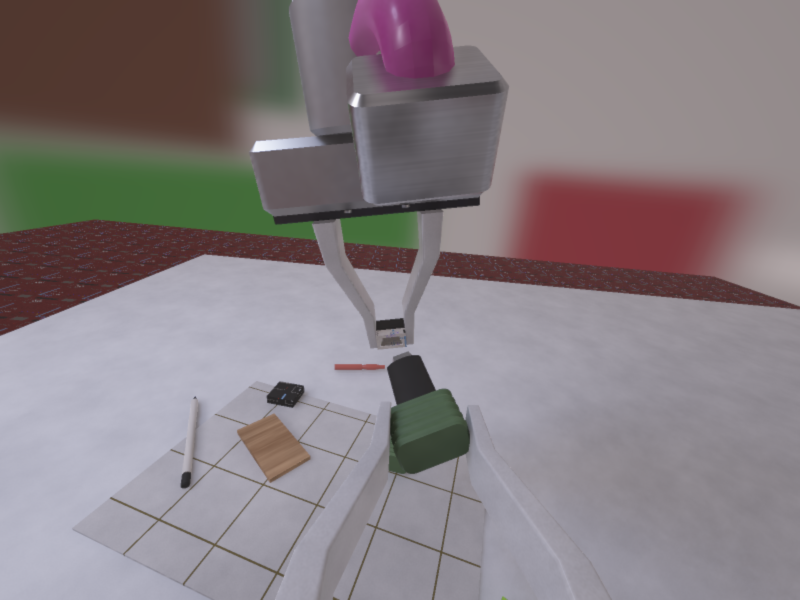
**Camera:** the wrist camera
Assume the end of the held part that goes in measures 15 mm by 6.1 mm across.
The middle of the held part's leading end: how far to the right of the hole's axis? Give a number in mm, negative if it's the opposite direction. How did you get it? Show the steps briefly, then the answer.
Tip at [401, 357], hole at [391, 341]
Gap along the axis ≈ 20.8 mm
Pushed straight in, it lands at [400, 340]
Its miss has a component of 8.6 px to the right
Scale that way ≈ 1.43 px/mm
Offset = 8.6 / 1.43 = 6.0 mm
Answer: 6.0
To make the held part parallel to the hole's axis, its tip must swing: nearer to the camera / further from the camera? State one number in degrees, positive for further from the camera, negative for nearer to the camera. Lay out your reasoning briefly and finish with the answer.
If it were straight, the held part would be seen about 35° from end-on
It's seen about 35° from end-on
Its tail end leans 35 - 35 = 0°
Answer: 0
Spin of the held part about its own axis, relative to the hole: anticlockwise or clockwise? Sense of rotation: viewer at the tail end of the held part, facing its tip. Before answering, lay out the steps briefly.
Across its tip, its midline runs from [391, 361] to [412, 353]
Matched to the hole, that would run from [391, 359] to [412, 355]
So it's rolled about 12° anticlockwise
Answer: anticlockwise
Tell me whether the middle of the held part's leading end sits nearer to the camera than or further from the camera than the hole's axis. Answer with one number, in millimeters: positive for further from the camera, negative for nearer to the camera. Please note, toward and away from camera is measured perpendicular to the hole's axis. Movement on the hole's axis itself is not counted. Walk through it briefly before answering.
Tip at [401, 357], hole at [391, 341]
Gap along the axis ≈ 20.8 mm
Pushed straight in, it lands at [400, 340]
Its miss has a component of 0.3 px nearer to the camera
Scale that way ≈ 1.23 px/mm
Offset = 0.3 / 1.23 = 0.2 mm
Answer: -0.2
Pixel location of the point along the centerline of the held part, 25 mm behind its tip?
[410, 381]
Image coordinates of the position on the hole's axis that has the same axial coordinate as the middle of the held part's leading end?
[392, 358]
